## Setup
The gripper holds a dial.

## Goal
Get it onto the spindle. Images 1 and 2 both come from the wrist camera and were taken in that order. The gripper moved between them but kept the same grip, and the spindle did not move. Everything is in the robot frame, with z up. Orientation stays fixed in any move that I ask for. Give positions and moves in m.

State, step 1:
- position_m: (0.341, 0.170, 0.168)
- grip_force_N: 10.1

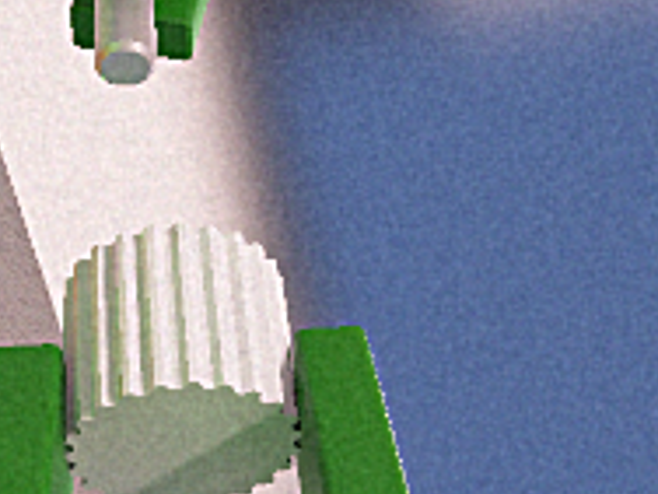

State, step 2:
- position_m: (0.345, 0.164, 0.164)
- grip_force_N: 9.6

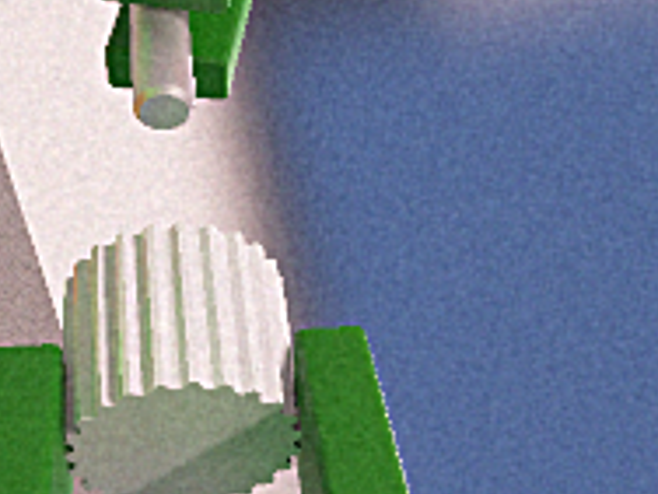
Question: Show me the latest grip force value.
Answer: 9.6 N
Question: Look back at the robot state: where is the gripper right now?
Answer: (0.345, 0.164, 0.164)
